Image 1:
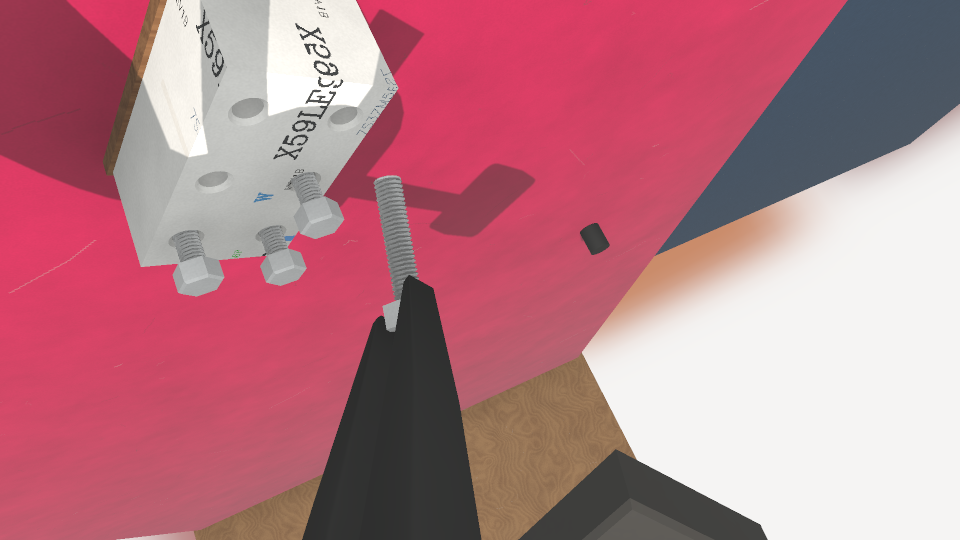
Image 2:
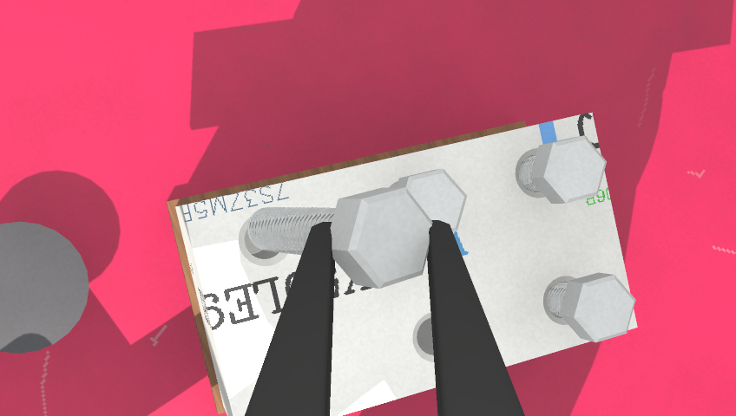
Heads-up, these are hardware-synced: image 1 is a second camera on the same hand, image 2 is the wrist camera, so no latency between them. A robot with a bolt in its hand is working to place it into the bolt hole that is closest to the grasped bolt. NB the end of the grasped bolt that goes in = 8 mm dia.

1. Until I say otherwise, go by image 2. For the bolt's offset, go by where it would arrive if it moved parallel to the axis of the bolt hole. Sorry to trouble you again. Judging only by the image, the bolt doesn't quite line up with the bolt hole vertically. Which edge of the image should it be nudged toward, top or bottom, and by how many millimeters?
Bottom, 2.5 mm
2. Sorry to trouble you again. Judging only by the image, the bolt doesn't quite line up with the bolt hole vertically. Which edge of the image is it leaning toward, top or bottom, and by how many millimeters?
Top, 2.5 mm
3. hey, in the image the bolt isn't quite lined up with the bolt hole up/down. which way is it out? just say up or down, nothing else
up
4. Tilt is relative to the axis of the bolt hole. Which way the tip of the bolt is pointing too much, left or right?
It points too much to the left.
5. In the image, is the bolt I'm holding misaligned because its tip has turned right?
No
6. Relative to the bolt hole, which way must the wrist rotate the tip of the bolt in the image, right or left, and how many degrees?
Right, 16 degrees
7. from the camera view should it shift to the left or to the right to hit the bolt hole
to the right
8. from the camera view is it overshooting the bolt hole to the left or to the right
to the left
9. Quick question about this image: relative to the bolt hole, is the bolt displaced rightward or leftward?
It's displaced leftward.
